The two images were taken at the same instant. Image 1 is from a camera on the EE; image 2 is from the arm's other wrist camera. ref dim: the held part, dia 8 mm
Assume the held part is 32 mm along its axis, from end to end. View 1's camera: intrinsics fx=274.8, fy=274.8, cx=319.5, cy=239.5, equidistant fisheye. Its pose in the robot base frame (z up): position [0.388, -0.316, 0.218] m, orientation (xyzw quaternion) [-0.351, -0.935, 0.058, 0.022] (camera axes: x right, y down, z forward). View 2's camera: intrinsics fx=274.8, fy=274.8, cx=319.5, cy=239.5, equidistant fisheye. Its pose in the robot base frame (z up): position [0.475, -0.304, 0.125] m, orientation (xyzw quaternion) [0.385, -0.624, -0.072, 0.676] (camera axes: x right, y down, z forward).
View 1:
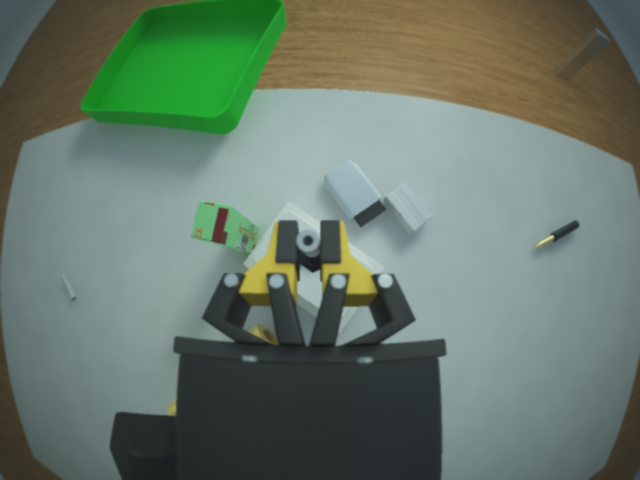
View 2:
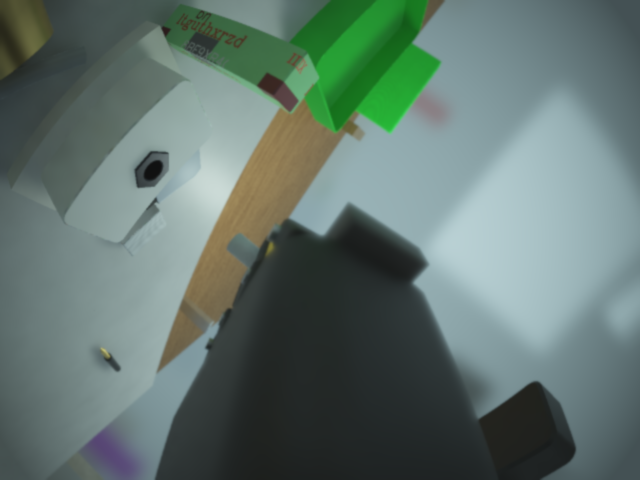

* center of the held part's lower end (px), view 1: (311,248)
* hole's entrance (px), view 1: (314,257)
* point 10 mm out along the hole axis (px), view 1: (313,256)
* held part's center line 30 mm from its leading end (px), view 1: (308,241)
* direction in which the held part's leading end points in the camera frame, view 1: [0.01, 0.11, 0.99]
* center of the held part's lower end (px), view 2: (234,241)
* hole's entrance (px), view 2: (153,170)
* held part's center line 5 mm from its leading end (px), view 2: (244,250)
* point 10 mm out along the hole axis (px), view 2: (166,183)
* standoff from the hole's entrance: 48.8 mm
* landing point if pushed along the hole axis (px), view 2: (155,170)
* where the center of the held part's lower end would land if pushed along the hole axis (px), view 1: (314,255)
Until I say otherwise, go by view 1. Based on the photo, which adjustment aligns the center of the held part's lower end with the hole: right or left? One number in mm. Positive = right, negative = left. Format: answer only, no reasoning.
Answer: -0.1
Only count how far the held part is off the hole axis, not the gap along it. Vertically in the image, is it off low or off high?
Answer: High
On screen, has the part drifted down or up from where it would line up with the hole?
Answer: Up
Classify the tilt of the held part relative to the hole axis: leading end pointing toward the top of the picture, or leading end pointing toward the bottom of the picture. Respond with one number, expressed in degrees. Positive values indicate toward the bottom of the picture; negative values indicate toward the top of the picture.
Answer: 0
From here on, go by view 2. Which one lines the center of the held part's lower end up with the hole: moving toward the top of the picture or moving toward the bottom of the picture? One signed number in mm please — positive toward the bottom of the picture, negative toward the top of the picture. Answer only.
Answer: 0.6
